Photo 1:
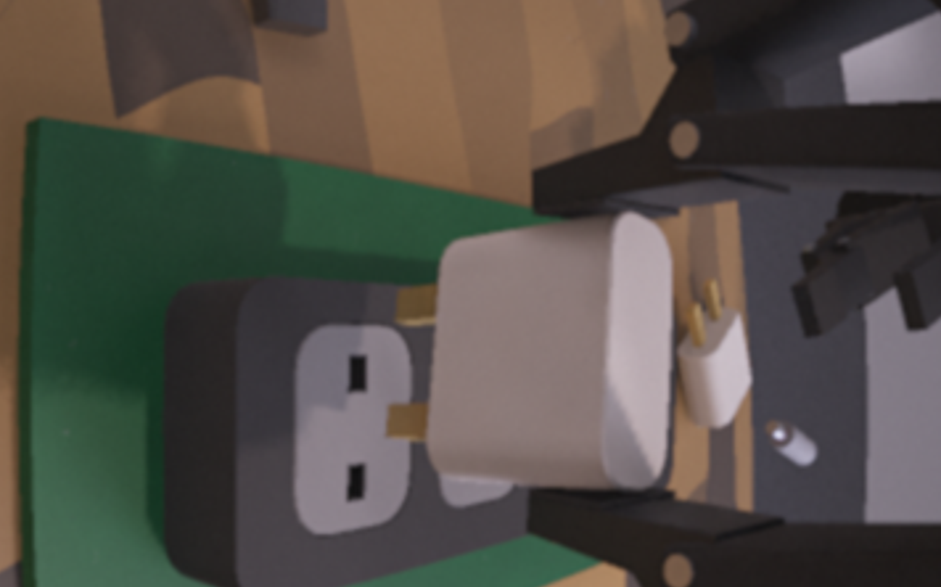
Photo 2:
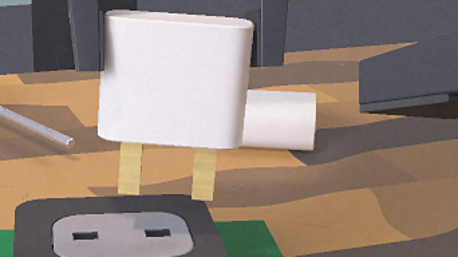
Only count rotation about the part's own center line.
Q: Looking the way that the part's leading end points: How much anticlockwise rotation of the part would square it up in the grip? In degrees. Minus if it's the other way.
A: 9.6

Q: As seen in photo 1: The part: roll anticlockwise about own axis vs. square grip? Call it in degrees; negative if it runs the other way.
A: -9.6

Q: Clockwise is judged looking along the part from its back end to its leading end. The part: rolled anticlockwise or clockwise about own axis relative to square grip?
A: clockwise

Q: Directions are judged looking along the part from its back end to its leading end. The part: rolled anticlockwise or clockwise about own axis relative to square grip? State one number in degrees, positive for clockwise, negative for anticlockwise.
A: 9.6
